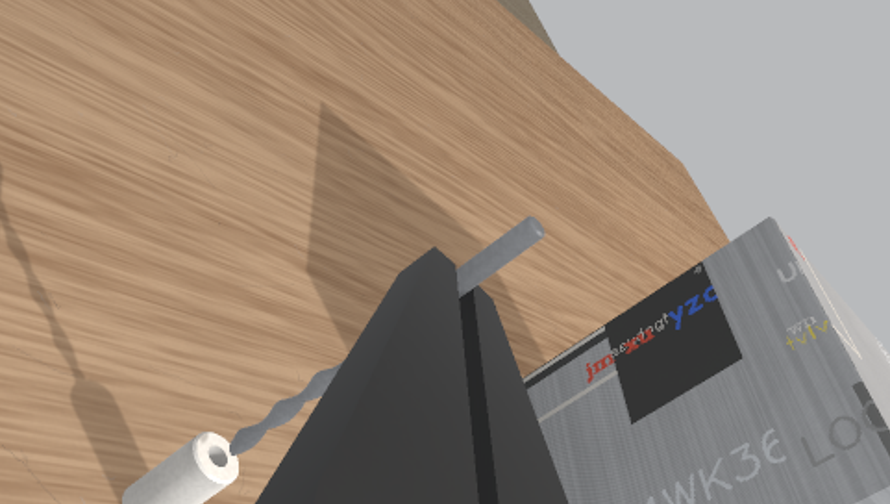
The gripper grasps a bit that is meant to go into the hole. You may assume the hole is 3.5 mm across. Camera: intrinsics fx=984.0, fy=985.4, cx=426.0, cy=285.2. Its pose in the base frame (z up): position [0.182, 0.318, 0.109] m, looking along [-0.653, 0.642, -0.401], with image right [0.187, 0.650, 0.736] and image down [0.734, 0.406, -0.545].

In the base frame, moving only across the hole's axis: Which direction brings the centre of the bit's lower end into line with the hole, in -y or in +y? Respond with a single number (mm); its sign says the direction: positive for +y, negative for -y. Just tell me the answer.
0.3
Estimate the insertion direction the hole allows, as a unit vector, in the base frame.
[0.00, 0.00, -1.00]
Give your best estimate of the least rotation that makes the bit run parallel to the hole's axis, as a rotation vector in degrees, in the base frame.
[0, 0, 0]
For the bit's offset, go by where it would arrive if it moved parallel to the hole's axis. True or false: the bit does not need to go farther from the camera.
False
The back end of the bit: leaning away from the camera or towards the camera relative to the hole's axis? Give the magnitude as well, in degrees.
0°
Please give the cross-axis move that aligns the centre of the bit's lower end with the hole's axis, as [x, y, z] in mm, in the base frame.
[-0.7, 0.3, 0.0]
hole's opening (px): (218, 456)
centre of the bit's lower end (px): (233, 447)
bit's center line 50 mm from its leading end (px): (504, 250)
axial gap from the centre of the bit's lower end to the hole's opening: 3.7 mm
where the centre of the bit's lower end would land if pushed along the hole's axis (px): (216, 460)
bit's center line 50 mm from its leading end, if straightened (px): (504, 250)
